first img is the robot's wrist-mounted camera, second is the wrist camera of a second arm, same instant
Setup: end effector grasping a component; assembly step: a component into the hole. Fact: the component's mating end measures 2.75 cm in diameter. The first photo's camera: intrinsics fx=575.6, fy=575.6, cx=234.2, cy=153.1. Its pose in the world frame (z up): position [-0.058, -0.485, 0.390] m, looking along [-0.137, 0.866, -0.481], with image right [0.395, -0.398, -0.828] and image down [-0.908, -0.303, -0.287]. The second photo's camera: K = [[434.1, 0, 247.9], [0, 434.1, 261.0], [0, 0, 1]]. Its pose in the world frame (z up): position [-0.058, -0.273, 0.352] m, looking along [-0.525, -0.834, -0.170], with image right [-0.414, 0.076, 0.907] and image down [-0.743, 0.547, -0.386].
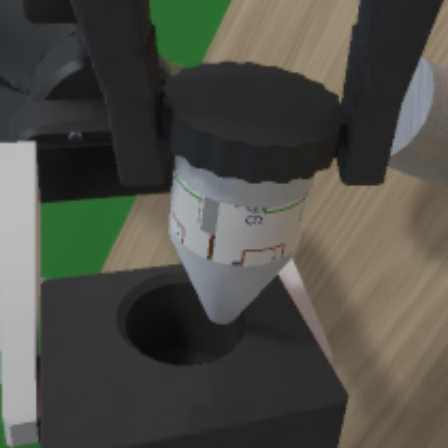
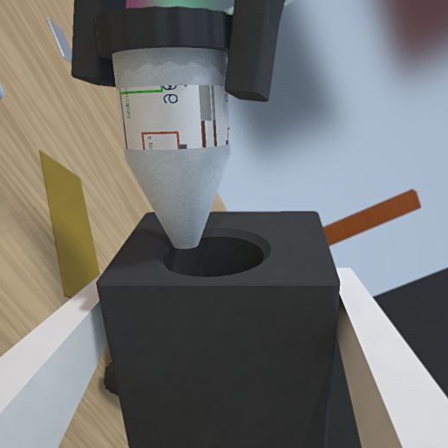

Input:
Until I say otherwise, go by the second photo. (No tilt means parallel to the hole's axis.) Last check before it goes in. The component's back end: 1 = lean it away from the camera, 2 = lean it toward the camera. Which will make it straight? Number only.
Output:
2
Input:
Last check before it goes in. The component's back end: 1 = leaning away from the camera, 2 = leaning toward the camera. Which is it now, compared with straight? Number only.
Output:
1
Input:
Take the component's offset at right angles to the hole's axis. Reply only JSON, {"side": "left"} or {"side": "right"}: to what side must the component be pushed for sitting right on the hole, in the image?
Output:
{"side": "right"}
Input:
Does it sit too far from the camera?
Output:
Yes.
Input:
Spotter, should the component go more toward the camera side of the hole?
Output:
Yes
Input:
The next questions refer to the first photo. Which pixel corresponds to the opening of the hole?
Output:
[186, 313]
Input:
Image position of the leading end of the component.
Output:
[221, 312]
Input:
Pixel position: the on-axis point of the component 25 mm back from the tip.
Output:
[234, 229]
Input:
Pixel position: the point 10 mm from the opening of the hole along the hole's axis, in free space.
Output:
[188, 278]
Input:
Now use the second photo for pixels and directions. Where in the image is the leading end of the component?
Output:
[186, 245]
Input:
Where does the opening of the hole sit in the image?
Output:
[213, 249]
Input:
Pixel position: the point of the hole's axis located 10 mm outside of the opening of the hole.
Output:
[211, 215]
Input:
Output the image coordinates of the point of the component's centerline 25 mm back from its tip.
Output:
[178, 154]
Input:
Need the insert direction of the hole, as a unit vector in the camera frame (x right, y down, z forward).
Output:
[0.02, 0.90, 0.44]
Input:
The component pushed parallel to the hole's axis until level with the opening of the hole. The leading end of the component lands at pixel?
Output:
[186, 246]
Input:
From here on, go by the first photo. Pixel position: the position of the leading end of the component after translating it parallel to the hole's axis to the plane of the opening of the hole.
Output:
[221, 314]
